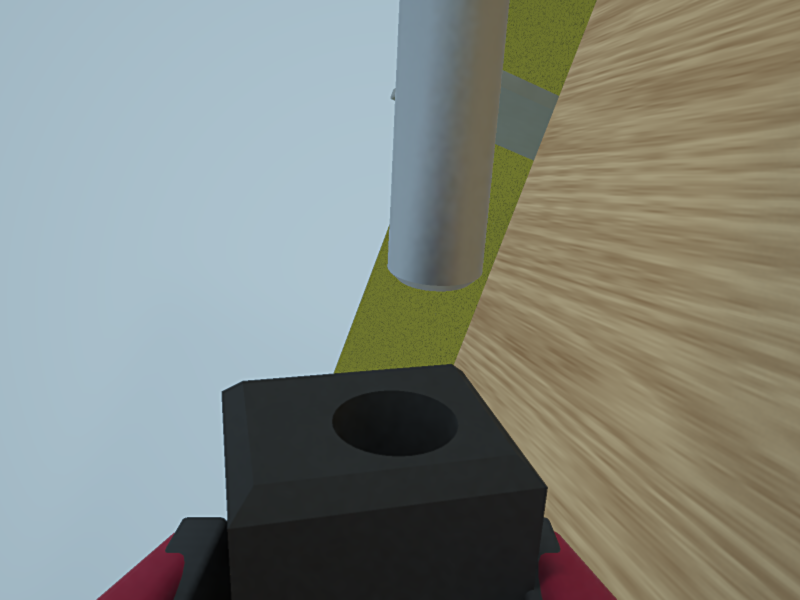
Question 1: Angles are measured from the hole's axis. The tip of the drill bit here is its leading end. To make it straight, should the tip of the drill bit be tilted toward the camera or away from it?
The tip should be tilted 2° toward the camera.
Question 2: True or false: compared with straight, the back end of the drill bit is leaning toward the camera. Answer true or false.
true
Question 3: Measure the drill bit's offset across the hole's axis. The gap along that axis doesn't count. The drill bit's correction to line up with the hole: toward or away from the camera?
Toward
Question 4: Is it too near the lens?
No
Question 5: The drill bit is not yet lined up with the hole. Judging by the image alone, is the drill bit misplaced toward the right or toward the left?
Toward the right
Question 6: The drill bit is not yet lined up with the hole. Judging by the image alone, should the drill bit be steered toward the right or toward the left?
Toward the left
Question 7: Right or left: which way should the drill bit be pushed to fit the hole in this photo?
It should be pushed to the left.
